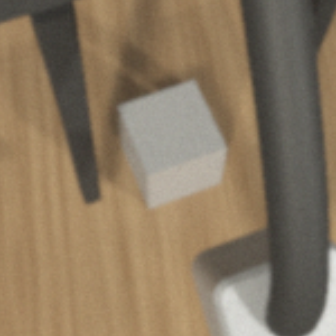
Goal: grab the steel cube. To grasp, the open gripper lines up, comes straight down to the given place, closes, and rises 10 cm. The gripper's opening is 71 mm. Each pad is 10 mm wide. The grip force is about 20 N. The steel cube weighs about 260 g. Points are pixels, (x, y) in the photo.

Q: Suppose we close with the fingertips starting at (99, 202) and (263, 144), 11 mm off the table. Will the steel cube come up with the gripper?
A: Yes.
